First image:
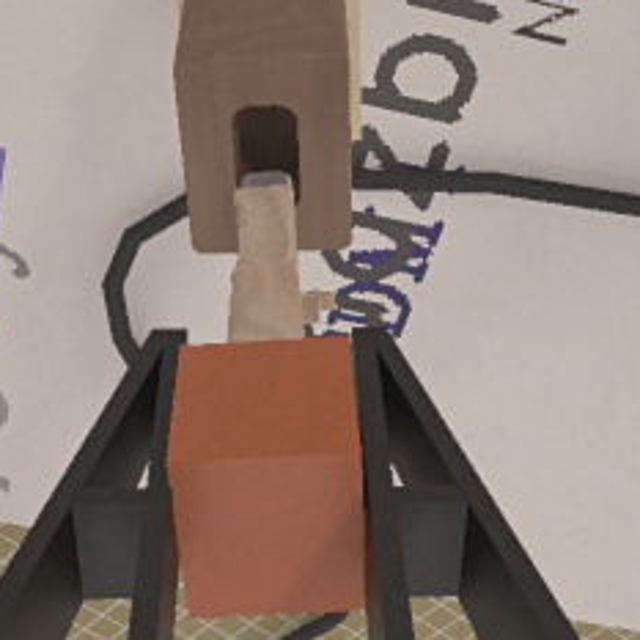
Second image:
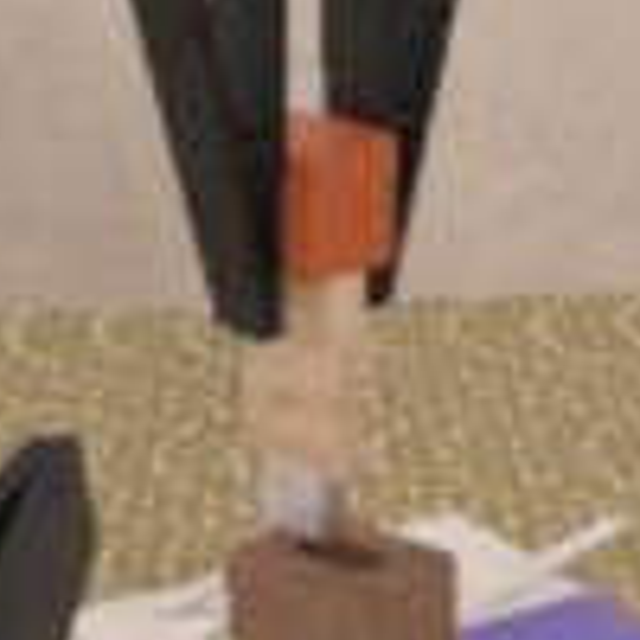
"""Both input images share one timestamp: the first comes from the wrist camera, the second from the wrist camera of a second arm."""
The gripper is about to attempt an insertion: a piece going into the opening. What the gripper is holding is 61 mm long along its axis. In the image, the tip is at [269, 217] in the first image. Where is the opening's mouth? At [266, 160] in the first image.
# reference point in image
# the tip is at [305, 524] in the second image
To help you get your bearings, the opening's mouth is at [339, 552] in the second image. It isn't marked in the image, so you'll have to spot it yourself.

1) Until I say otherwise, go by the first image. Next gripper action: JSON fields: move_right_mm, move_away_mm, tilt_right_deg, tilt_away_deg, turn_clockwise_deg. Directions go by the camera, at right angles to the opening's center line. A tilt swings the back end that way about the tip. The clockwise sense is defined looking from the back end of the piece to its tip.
{"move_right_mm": -0.6, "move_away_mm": -7.1, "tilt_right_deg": -1, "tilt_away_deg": 5, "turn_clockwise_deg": 1}

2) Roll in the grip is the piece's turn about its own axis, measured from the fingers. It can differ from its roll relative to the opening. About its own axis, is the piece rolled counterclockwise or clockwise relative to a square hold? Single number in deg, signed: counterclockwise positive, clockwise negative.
4

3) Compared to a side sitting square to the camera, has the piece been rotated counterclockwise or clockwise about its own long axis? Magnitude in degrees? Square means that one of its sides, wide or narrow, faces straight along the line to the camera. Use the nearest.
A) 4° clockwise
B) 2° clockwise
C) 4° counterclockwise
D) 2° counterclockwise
C

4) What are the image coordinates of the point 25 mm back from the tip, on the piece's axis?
[269, 322]

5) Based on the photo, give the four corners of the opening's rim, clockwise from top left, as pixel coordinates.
[229, 106], [297, 104], [301, 211], [238, 213]

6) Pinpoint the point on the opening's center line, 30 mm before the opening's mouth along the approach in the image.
[262, 299]

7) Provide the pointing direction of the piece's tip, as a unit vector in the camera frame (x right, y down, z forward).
[-0.01, -0.56, 0.83]

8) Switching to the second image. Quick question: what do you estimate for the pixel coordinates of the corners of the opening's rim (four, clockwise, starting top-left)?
[281, 547], [321, 530], [397, 556], [358, 574]

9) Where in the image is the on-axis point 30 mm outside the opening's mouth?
[331, 363]

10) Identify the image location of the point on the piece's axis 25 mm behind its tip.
[304, 373]

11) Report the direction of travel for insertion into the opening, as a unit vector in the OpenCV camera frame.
[0.00, 0.94, 0.35]

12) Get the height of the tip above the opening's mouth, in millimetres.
2.8 mm

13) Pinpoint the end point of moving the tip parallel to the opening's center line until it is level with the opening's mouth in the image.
[306, 540]

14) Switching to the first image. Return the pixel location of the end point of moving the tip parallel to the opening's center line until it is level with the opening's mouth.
[269, 206]

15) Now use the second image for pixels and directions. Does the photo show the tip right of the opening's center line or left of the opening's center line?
left

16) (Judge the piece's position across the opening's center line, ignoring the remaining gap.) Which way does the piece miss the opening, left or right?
left
